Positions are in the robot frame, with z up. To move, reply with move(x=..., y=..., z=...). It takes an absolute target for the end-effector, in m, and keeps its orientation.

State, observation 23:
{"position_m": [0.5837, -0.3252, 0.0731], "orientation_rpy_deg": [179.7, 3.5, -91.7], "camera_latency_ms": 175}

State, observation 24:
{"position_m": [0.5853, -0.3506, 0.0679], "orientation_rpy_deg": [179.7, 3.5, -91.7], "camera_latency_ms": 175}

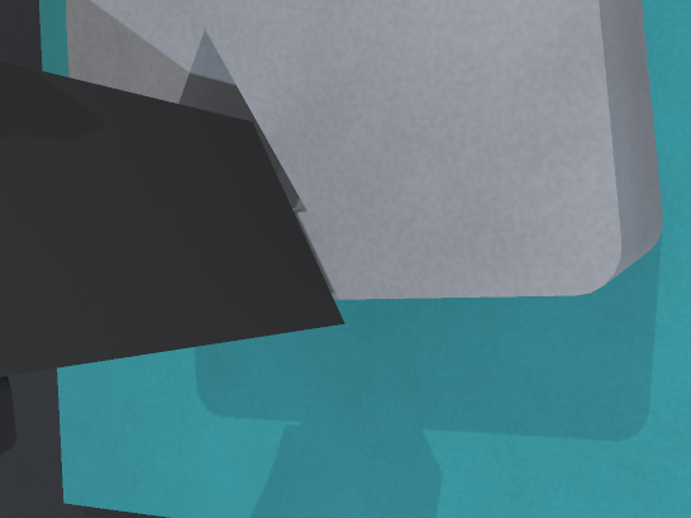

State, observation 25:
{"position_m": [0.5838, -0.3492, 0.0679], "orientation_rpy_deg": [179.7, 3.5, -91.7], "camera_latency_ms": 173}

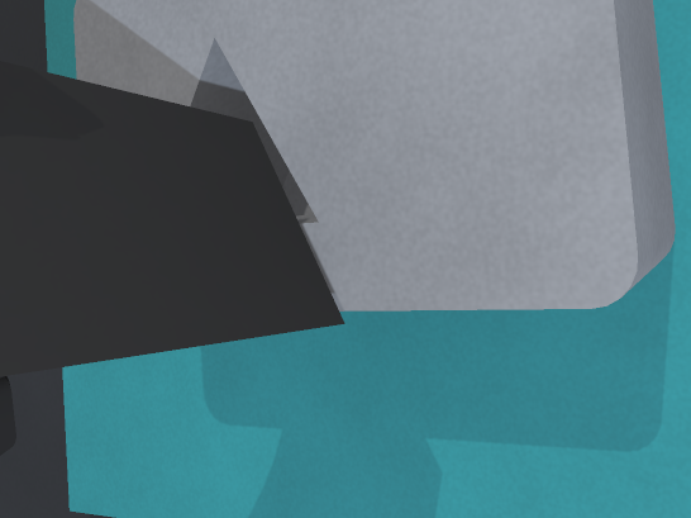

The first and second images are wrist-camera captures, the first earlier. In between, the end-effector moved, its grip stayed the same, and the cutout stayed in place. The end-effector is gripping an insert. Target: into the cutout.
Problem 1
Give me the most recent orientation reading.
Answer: [179.7, 3.5, -91.7]
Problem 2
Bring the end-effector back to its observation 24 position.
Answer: move(x=0.5853, y=-0.3506, z=0.0679)
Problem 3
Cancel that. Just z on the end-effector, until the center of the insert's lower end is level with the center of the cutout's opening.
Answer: move(x=0.5838, y=-0.3492, z=0.0645)
